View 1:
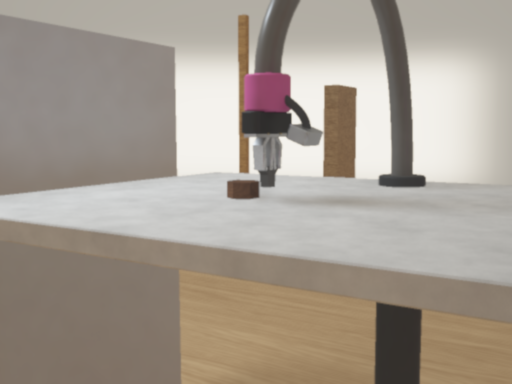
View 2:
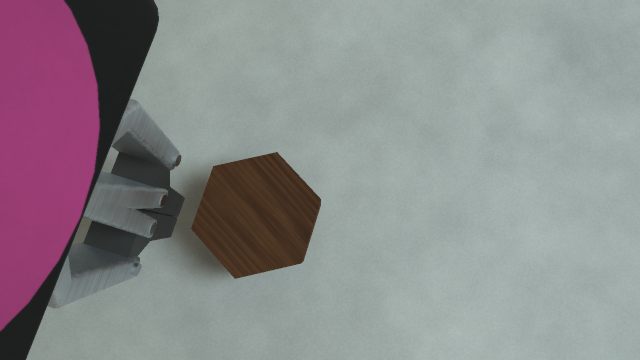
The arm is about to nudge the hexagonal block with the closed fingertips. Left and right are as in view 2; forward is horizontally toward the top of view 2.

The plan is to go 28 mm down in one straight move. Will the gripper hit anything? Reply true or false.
true
